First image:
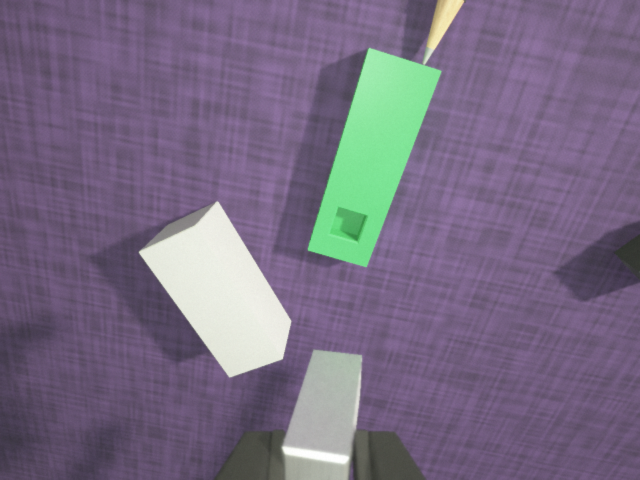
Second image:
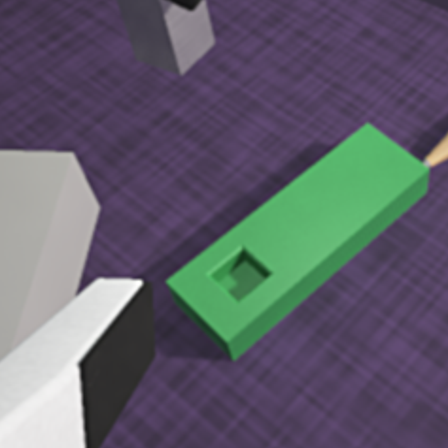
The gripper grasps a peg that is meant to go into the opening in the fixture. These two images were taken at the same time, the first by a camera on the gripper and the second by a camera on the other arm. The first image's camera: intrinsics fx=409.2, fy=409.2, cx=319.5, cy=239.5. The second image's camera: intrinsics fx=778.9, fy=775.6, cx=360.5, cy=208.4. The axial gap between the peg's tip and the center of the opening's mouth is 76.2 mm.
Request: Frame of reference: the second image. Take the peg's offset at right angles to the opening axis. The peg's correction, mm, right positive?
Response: 1.0 mm
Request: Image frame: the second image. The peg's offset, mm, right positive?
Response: -1.0 mm
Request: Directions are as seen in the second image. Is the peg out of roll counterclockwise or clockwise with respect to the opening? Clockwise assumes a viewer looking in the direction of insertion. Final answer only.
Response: Counterclockwise
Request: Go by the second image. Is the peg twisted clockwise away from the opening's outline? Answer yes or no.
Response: No
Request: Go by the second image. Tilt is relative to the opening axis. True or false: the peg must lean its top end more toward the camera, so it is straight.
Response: True
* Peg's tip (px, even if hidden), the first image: (337, 370)
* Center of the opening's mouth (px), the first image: (347, 225)
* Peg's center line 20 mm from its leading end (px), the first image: (320, 451)
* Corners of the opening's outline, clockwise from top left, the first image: (337, 208), (366, 216), (357, 242), (329, 234)
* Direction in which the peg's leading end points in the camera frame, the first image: [0.17, -0.33, 0.93]
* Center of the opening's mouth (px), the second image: (239, 273)
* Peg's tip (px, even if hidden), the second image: (176, 54)
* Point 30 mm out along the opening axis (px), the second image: (222, 206)
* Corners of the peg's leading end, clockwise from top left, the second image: (141, 61), (172, 34), (211, 46), (181, 75)
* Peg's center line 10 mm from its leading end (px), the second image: (162, 4)
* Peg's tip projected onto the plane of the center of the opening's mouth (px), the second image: (235, 272)
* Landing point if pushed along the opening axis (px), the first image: (344, 226)
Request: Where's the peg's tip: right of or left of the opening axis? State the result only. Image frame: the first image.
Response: Left
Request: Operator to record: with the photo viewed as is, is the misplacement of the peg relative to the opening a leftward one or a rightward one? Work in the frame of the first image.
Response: Leftward
